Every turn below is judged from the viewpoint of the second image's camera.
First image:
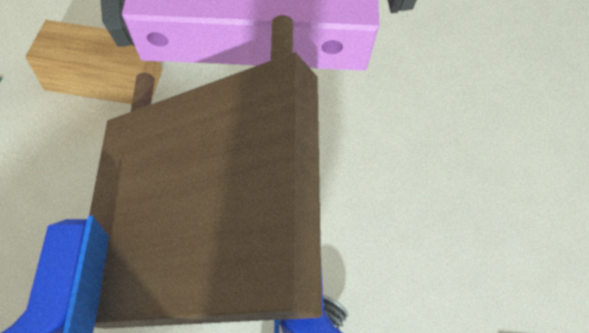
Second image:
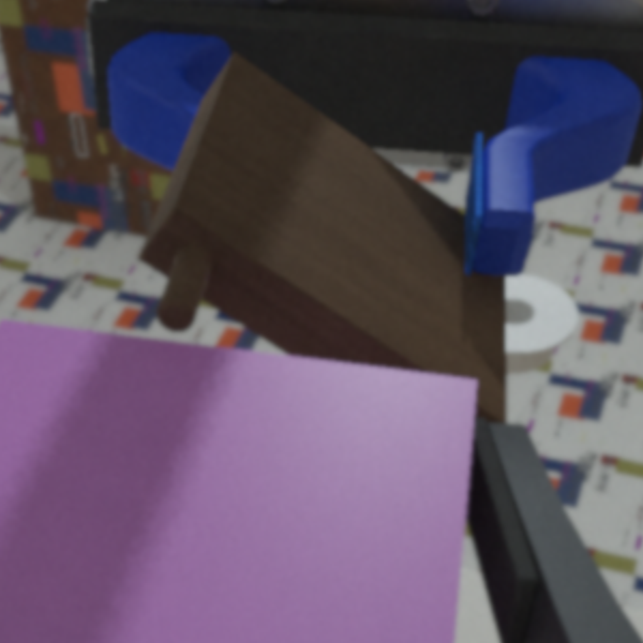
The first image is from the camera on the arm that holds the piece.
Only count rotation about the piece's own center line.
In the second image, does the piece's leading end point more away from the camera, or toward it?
Toward
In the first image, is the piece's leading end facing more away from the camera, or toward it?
Away
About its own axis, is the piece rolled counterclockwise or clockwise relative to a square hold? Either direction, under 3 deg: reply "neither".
Clockwise
